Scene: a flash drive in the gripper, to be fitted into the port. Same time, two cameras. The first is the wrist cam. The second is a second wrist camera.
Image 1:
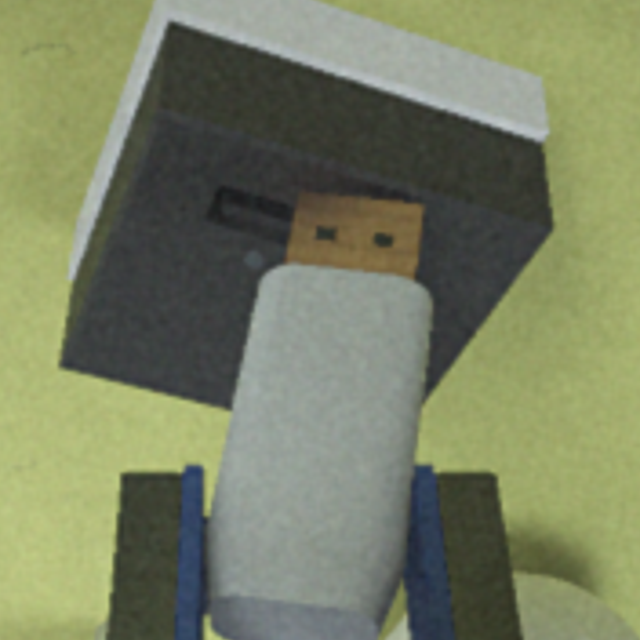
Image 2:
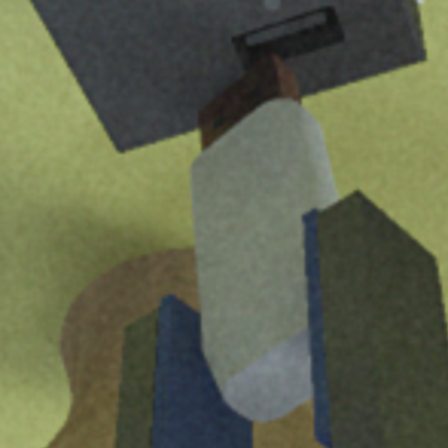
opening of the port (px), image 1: (272, 221)
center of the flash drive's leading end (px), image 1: (360, 214)
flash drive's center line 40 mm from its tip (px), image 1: (303, 557)
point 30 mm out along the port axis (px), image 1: (262, 472)
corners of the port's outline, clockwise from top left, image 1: (219, 184), (343, 221), (323, 255), (202, 221)
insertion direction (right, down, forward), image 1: [0.02, -0.80, 0.60]
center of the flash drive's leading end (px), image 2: (245, 93)
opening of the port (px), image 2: (288, 39)
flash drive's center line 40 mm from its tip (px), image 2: (282, 325)
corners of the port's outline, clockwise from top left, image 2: (229, 37), (332, 4), (347, 40), (245, 72)
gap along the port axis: 0.9 mm
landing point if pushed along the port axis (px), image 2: (246, 89)
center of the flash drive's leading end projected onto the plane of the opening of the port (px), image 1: (360, 207)
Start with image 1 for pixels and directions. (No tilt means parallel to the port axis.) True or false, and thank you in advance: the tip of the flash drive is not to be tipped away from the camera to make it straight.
True
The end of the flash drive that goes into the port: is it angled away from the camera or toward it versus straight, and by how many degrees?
Away from the camera, 3°
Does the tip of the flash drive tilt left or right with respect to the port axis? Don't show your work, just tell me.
right
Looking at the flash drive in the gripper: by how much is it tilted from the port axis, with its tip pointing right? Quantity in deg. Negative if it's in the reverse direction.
7
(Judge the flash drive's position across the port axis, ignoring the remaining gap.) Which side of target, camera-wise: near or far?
Near.
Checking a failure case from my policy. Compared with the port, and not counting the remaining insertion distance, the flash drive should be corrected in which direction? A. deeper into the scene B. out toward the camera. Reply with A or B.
A
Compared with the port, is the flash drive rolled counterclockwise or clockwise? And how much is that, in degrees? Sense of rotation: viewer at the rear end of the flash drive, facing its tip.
counterclockwise, 20°
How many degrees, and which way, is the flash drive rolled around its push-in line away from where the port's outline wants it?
20° counterclockwise.
